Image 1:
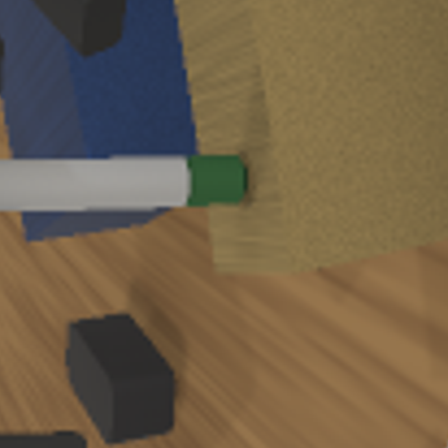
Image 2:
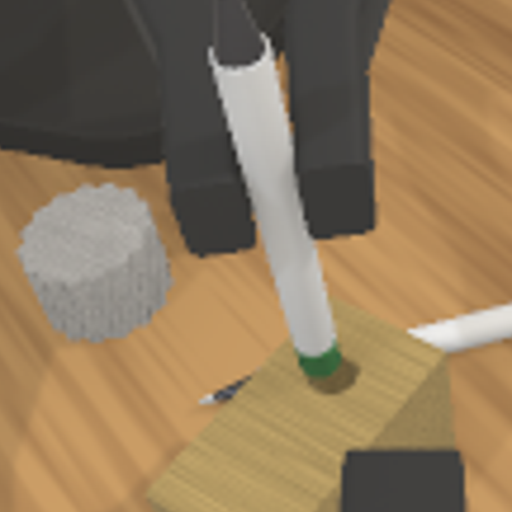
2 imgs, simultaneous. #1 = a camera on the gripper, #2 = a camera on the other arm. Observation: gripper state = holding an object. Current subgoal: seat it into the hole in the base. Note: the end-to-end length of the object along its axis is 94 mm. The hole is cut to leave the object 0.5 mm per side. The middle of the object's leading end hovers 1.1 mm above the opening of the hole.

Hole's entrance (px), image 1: (241, 178)
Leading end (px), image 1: (242, 179)
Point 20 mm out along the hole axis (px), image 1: (118, 197)
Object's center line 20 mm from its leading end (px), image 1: (112, 183)
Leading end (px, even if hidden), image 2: (321, 363)
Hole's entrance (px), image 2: (332, 372)
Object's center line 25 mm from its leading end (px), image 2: (301, 289)
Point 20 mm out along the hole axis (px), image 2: (316, 300)
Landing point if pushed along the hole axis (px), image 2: (321, 366)
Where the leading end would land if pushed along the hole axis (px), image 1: (248, 178)

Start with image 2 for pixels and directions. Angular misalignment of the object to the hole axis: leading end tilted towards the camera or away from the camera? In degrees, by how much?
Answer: 8.9 degrees away

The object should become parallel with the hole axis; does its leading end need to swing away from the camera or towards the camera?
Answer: Towards

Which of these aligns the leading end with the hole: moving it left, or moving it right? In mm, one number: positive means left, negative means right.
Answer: -1.6

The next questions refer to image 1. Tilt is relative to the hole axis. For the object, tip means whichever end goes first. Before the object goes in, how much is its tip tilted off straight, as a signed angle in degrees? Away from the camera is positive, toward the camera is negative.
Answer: -6.0°

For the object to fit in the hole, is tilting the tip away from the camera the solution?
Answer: Yes

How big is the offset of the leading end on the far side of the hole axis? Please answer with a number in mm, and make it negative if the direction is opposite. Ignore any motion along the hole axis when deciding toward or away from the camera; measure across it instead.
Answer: -2.5

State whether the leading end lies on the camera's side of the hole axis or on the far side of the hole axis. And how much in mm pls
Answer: 2.5 mm to the camera's side

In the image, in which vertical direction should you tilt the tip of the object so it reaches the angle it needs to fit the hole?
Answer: Up

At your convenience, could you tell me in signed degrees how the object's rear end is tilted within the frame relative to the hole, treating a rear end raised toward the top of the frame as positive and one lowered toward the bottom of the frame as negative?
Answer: +6.6°
